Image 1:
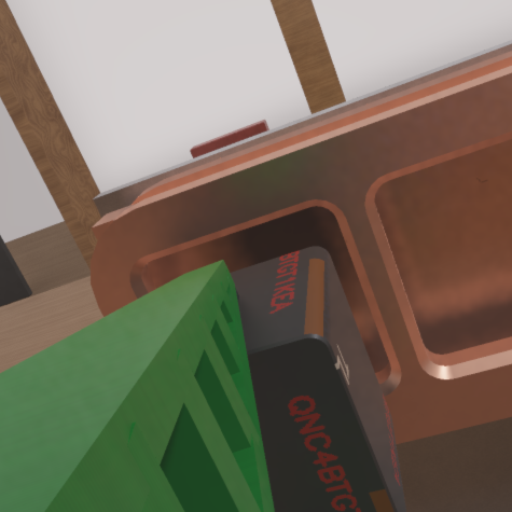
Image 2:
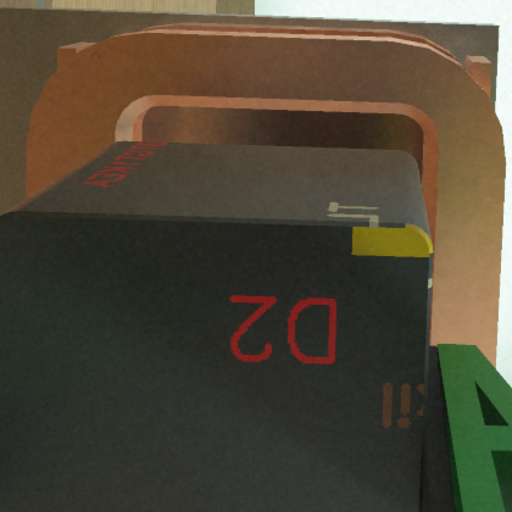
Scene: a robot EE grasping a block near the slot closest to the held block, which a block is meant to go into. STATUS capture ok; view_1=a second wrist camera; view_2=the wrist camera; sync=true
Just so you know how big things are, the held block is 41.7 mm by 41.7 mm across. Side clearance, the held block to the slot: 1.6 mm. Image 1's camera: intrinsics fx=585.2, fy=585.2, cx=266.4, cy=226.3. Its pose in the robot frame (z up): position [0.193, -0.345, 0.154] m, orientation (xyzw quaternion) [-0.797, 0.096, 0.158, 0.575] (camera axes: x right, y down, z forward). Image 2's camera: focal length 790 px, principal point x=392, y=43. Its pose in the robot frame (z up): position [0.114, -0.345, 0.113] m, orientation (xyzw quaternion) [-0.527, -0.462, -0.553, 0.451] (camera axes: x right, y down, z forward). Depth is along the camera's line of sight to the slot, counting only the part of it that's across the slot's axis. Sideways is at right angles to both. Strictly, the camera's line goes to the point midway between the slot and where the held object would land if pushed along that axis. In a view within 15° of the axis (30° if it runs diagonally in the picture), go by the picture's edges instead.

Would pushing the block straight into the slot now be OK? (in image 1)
Yes. It's lined up and straight, so guide it straight in.

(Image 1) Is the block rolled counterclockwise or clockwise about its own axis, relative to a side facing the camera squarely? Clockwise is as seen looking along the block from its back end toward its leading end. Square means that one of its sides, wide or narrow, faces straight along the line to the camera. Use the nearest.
counterclockwise
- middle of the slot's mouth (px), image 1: x=266, y=328
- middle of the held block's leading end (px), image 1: x=259, y=367
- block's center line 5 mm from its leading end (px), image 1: x=256, y=383
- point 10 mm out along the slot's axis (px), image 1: x=261, y=353
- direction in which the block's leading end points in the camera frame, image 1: [0.10, -0.34, 0.93]
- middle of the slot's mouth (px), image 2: x=274, y=256
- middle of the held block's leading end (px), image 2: x=258, y=297
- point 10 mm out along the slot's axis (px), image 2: x=265, y=282
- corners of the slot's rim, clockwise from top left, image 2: x=128, y=107, x=427, y=117, x=415, y=400, x=126, y=392
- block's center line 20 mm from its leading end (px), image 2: x=230, y=372
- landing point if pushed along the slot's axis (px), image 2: x=273, y=256
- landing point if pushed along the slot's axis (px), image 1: x=267, y=329

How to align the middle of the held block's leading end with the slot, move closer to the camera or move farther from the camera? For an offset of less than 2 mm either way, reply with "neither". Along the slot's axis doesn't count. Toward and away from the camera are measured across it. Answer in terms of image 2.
neither
